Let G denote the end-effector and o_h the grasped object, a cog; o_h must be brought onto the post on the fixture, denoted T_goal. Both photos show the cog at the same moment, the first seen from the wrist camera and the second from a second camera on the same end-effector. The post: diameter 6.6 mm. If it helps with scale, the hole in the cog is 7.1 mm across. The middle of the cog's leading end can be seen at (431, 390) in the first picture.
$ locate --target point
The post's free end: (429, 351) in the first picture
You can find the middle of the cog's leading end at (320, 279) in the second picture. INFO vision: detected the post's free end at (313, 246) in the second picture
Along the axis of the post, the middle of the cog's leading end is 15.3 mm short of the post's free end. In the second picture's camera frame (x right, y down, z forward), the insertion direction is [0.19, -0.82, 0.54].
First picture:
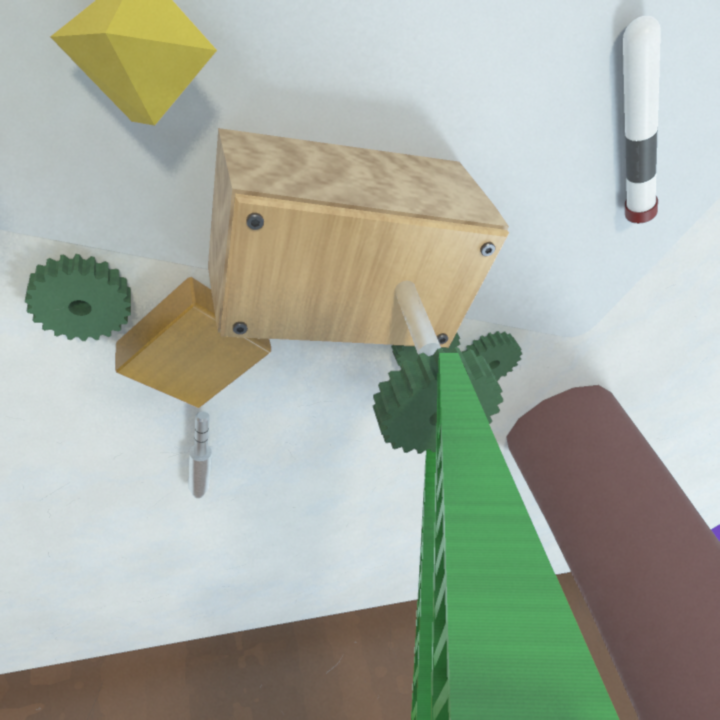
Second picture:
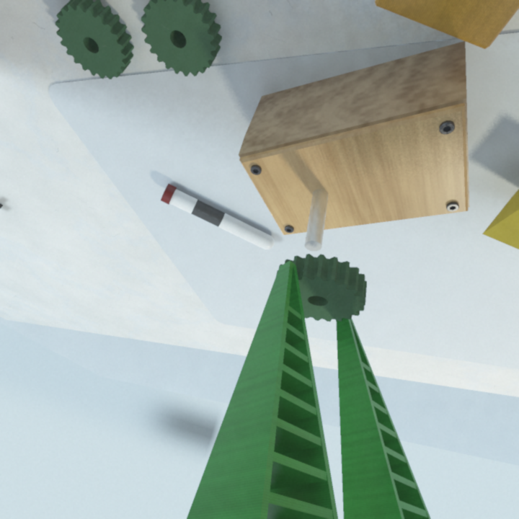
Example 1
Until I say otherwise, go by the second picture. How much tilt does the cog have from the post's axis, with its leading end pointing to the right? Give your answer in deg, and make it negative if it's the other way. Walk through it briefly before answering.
Leading end at (320, 279)
10 mm back along its center line: (317, 304)
If it were straight, that would be at (317, 304)
The difference has a component of 0.6 px to the left
At about 2.94 px/mm, that's 0.6 / 2.94 = 0.2 mm
Its tail end leans asin(0.2 / 10) = 1° that way, so its leading end points to the right
Answer: 1

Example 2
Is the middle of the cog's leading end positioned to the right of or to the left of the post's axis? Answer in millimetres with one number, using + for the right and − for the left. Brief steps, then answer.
Leading end at (320, 279), post at (313, 246)
Gap along the axis ≈ 15.3 mm
Pushed straight on, it lands at (325, 245)
Its miss has a component of 11.8 px to the right
Scale that way ≈ 2.65 px/mm
Offset = 11.8 / 2.65 = 4.5 mm
Answer: 4.5

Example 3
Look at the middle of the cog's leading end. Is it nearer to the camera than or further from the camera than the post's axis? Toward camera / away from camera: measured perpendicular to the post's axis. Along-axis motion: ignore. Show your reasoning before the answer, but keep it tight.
The second picture: leading end at (320, 279), post at (313, 246)
The first picture: leading end at (431, 390), post at (429, 351)
Let g be the gap along the axis, d the offset away from the second picture's camera, and s the offset to the right in the second picture
s ≈ 4.4 mm
In the second picture it looks 11.5 mm out along the axis: 0.8 g + 0.6 d - 0.01 s = 11.5
In the first picture it looks 9.7 mm out along the axis: 0.77 g - 0.35 d - 0.54 s = 9.7
Solving: g = 15.2 mm, d = -1.0 mm
Answer: nearer
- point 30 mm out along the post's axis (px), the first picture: (464, 438)
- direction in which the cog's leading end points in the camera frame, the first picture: [-0.23, -0.73, 0.65]
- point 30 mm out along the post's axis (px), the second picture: (303, 315)
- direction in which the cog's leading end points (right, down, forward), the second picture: [0.21, -0.83, 0.52]
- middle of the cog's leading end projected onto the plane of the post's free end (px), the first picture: (415, 349)
